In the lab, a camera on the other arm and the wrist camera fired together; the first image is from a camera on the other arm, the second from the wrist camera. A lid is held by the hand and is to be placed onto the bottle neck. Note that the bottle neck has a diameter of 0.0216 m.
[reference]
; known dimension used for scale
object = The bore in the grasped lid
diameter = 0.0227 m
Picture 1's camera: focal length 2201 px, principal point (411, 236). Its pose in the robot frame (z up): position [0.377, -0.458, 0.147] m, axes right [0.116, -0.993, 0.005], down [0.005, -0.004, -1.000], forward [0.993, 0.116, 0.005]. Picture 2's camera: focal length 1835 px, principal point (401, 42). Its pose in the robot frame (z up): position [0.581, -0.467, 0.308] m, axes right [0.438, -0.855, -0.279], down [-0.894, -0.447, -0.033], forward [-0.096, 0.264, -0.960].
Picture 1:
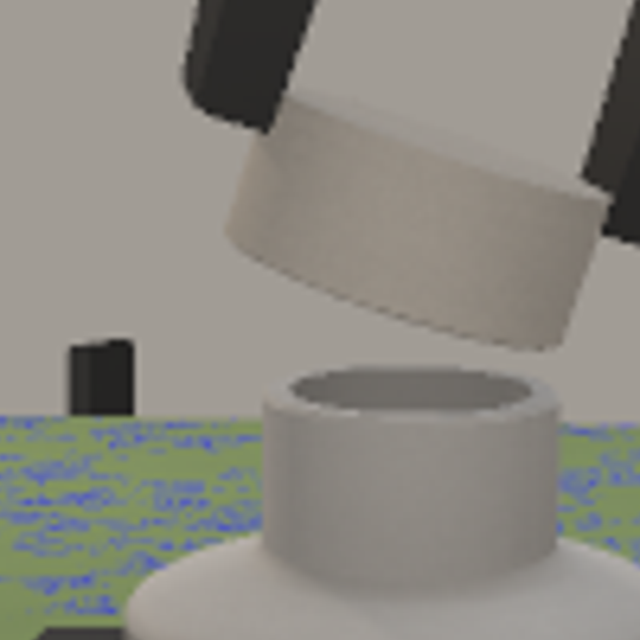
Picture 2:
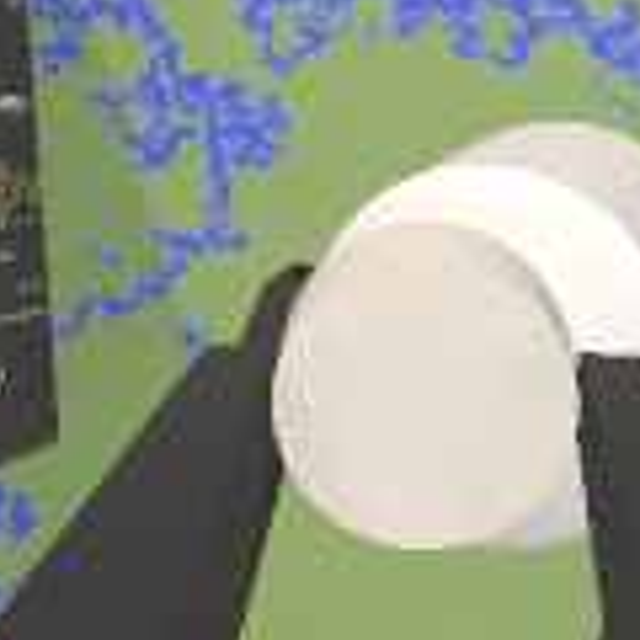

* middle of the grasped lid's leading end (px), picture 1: (392, 288)
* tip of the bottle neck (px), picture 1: (411, 389)
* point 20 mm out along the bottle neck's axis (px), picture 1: (414, 112)
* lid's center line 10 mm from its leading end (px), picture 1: (434, 161)
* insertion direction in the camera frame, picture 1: [-0.01, 0.99, 0.12]
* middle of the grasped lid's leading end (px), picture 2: (426, 358)
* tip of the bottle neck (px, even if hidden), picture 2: (442, 402)
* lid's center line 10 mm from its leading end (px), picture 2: (425, 399)
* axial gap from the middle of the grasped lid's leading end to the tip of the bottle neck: 6 mm
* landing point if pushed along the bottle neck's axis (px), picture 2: (446, 341)
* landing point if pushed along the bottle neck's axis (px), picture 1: (391, 373)
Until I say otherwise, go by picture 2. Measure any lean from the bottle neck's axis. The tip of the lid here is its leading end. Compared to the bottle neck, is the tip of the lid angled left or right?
Left.
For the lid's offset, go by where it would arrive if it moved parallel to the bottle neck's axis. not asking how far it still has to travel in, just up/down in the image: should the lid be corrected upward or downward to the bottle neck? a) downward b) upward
a
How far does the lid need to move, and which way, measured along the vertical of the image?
6 mm toward the bottom
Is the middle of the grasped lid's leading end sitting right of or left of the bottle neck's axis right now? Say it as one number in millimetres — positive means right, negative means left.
0
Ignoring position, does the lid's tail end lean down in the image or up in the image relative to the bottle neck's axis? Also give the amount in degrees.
down, 6°
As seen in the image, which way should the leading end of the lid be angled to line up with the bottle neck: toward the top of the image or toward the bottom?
bottom
